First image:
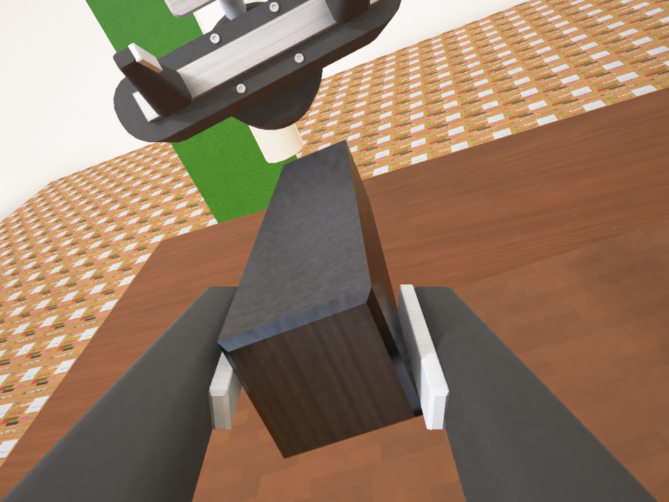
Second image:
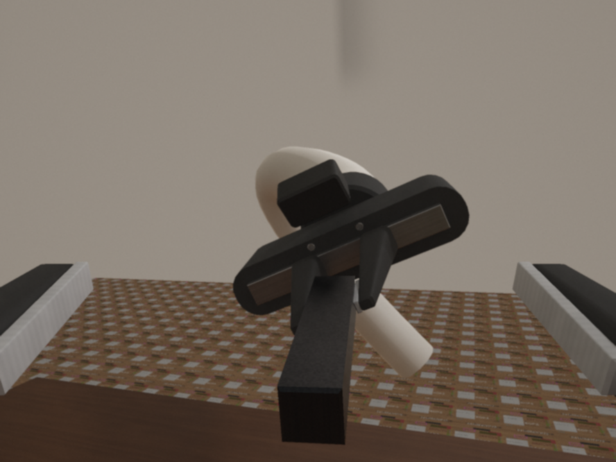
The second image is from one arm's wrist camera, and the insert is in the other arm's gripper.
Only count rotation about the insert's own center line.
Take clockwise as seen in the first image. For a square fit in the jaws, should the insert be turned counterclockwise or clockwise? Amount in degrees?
clockwise, 22°

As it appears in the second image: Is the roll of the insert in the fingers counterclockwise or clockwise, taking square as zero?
clockwise

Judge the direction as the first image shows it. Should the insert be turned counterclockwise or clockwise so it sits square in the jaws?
clockwise

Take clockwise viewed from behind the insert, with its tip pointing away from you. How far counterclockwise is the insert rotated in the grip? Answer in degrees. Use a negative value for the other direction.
22
